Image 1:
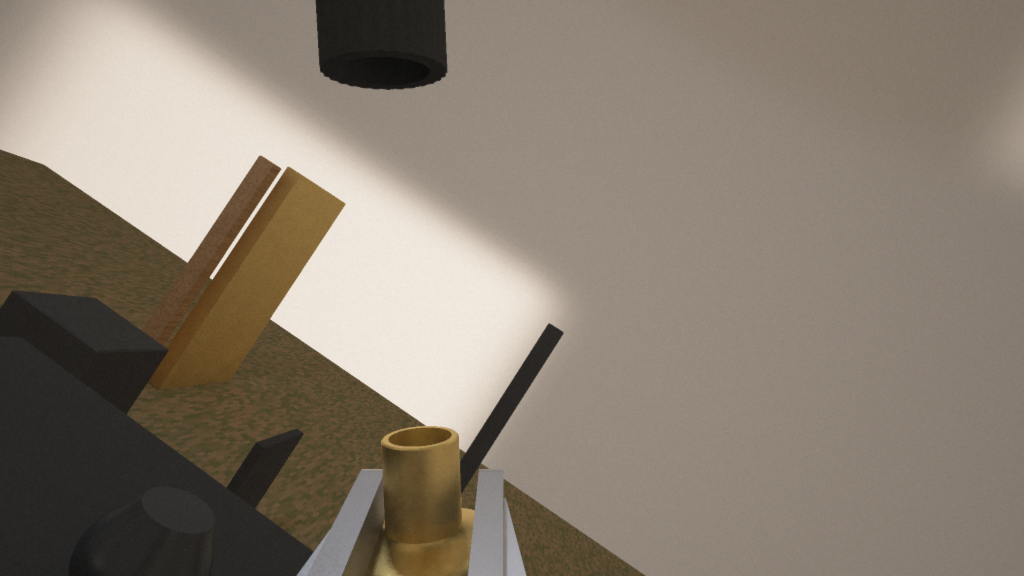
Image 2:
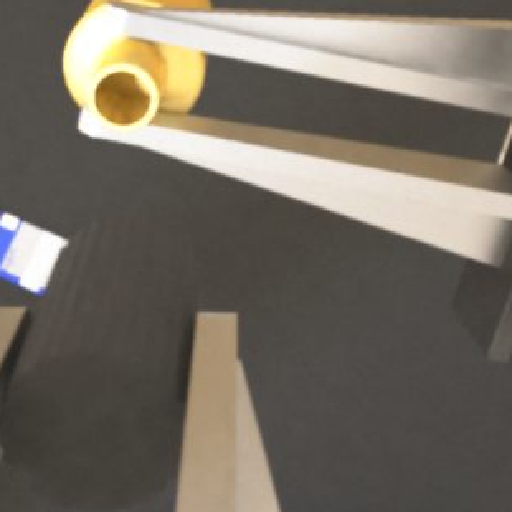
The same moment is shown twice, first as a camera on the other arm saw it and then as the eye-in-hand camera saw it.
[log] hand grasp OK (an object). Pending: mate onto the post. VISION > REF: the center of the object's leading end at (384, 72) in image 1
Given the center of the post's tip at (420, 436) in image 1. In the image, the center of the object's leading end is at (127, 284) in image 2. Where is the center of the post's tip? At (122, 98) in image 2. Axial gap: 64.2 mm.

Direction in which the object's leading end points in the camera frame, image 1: [0.04, 1.00, 0.06]
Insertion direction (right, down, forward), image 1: [0.04, 1.00, 0.05]
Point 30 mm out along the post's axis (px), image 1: (413, 276)
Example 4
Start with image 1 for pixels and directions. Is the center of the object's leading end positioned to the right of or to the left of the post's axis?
Left
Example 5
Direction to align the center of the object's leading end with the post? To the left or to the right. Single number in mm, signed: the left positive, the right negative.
-3
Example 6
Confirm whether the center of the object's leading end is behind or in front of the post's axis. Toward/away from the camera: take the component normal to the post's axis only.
In front
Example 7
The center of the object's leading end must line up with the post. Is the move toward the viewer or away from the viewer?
Away
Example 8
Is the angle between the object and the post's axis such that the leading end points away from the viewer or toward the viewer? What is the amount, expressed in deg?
0°
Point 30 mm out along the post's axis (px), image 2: (99, 158)
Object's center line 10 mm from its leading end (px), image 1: (381, 10)
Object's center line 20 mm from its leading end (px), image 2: (106, 375)
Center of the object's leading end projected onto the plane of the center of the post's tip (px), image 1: (402, 453)
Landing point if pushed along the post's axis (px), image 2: (166, 117)
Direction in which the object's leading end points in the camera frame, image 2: [0.02, -0.29, 0.96]
